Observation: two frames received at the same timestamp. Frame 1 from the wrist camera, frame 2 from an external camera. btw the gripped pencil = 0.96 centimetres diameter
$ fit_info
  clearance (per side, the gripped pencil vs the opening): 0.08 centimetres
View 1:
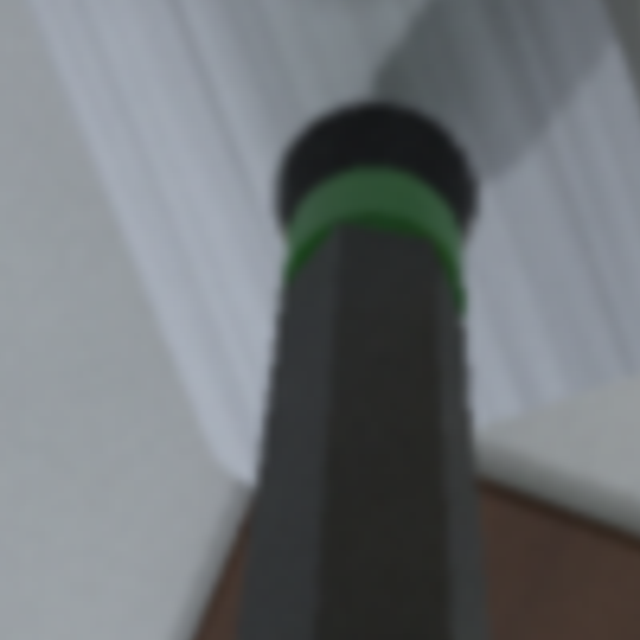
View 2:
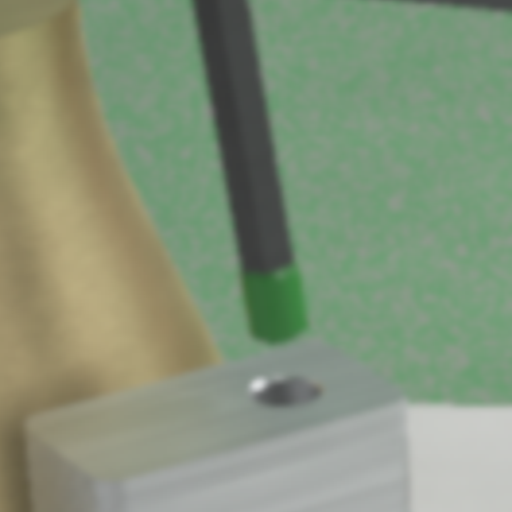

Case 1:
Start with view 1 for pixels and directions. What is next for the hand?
Swing the gripped pencil's rear end 6 degrees away from the camera, pivoting on its leading end. Then slide it straight in.
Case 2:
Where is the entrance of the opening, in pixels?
(375, 198)
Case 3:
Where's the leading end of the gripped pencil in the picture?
(373, 251)
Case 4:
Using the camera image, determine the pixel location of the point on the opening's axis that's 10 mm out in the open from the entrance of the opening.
(373, 258)
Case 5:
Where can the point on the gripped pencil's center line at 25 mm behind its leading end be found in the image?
(371, 378)
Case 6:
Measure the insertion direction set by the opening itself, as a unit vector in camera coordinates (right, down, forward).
[0.01, -0.42, 0.91]
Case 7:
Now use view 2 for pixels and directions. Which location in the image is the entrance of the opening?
(286, 391)
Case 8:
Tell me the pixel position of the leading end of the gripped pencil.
(280, 334)
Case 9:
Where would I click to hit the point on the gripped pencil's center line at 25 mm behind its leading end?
(253, 185)
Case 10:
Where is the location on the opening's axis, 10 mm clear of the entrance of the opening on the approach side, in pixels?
(282, 332)
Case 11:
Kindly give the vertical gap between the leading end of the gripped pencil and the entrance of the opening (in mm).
9.8
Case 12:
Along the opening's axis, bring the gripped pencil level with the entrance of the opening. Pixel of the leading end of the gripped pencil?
(283, 391)
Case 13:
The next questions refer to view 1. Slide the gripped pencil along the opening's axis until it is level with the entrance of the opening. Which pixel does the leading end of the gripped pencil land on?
(376, 192)
